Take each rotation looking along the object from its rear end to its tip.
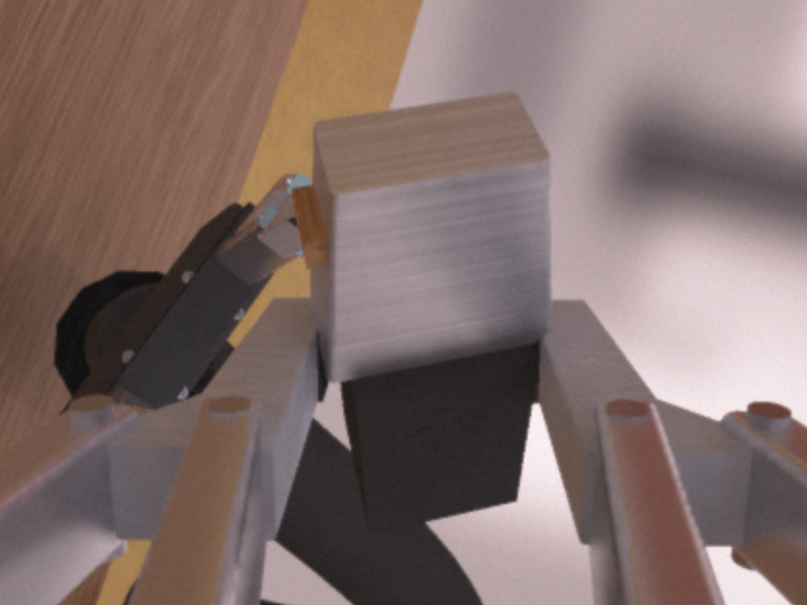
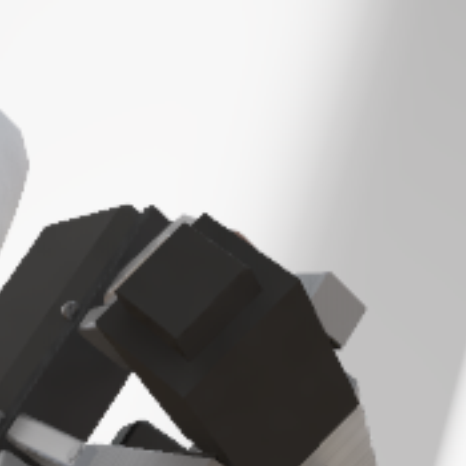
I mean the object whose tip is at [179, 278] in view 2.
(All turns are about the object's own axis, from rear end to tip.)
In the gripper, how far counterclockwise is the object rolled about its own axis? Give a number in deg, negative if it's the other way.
14
